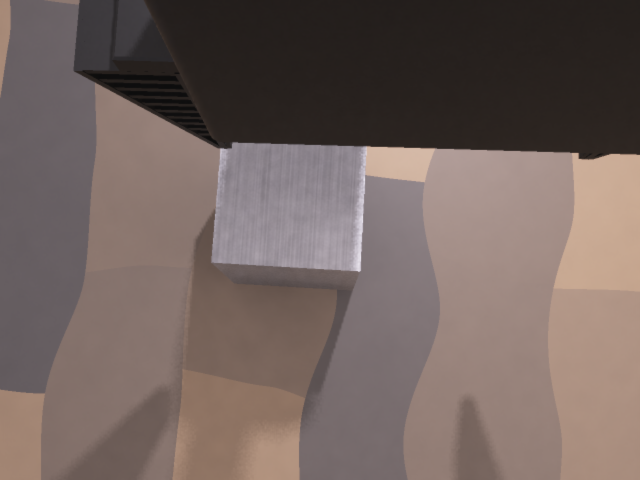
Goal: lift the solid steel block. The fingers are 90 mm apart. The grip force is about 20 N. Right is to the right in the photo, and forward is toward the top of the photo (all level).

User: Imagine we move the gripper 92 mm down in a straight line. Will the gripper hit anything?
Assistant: Yes.
